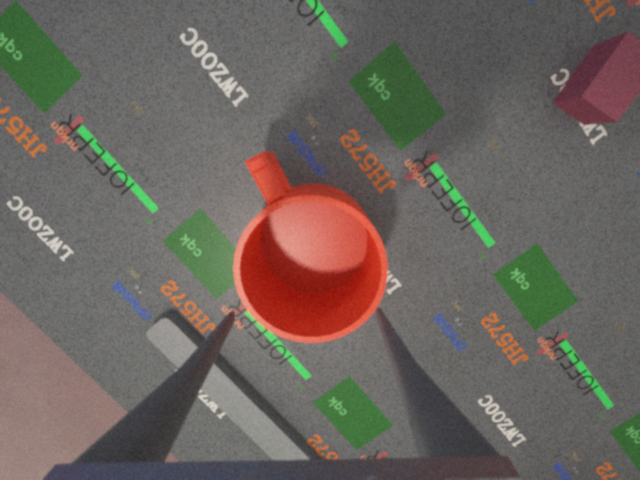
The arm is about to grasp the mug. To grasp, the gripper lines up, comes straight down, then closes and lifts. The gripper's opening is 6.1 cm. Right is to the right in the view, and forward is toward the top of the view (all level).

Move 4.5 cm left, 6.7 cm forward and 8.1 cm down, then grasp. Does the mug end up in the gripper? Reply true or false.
false

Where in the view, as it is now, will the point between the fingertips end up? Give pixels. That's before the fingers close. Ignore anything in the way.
(236, 154)

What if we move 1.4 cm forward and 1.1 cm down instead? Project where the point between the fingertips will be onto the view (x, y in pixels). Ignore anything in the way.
(306, 275)

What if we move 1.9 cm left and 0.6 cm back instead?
(261, 326)

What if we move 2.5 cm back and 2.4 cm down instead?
(307, 339)

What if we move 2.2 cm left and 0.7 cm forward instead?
(253, 299)

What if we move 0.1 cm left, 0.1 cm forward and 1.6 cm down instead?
(305, 298)

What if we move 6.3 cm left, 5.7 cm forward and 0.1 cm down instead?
(145, 180)

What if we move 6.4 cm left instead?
(158, 313)
